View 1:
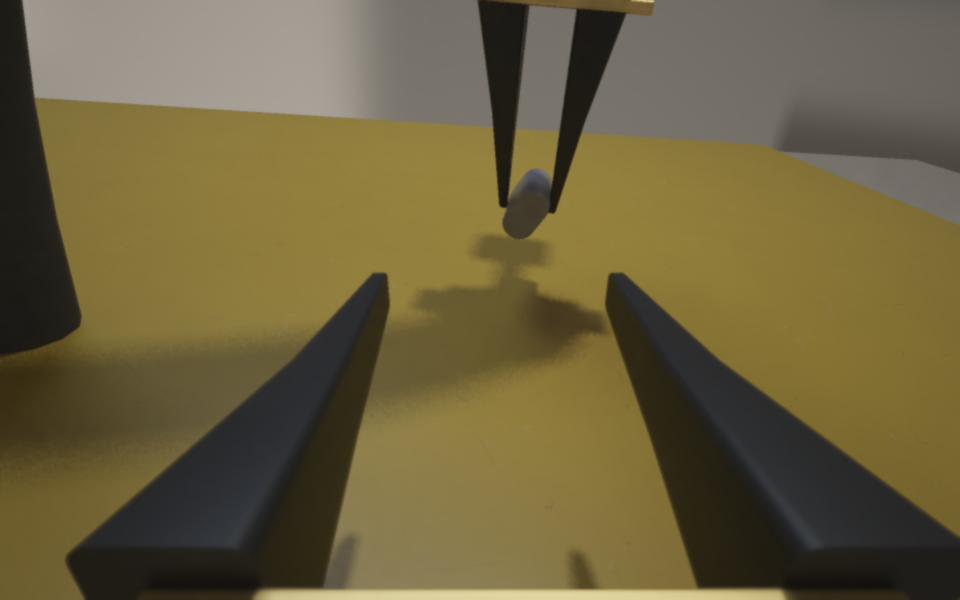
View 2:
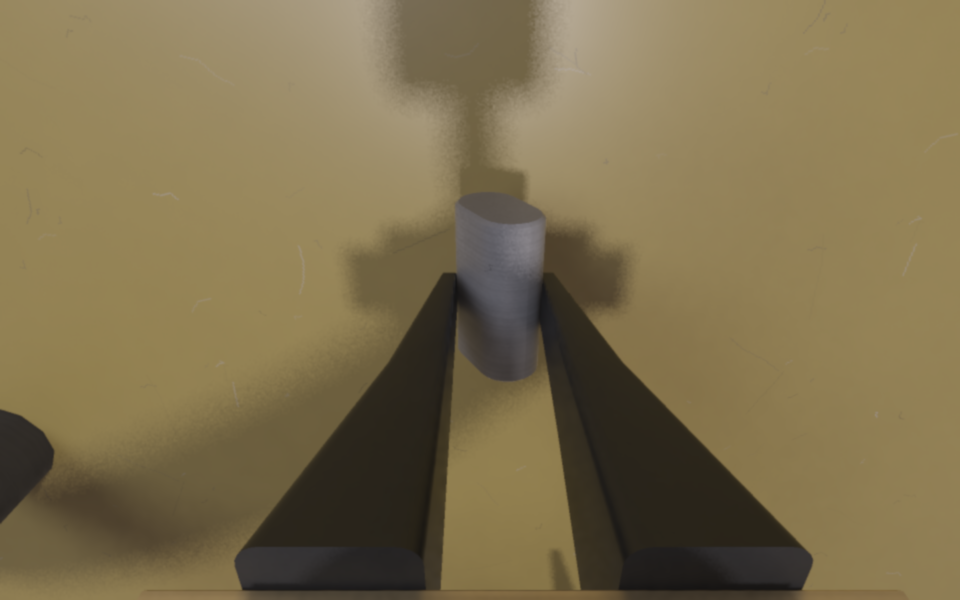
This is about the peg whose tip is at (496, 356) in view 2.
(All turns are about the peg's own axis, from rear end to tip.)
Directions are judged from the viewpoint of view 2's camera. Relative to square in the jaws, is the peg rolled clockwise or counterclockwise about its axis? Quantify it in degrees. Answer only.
counterclockwise, 31°
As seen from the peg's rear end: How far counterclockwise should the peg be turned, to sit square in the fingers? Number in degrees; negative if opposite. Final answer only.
-31
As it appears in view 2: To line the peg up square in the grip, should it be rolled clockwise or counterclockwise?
clockwise
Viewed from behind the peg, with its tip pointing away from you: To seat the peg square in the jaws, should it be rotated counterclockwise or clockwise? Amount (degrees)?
clockwise, 31°
